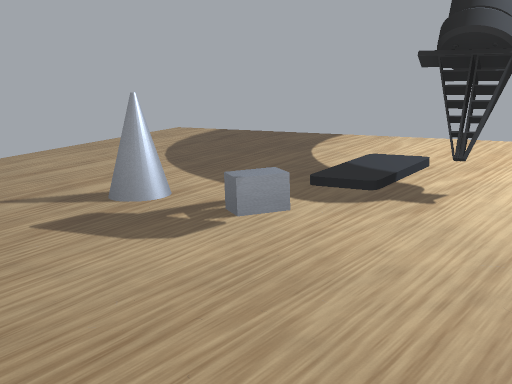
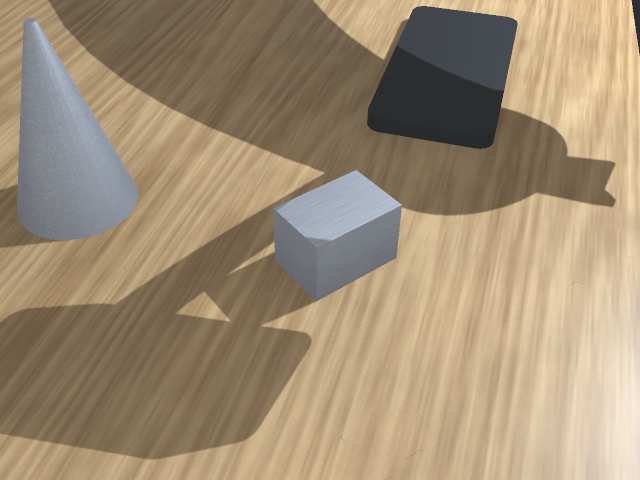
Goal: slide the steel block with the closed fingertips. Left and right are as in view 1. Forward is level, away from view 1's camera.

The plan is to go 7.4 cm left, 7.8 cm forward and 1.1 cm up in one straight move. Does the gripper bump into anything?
No
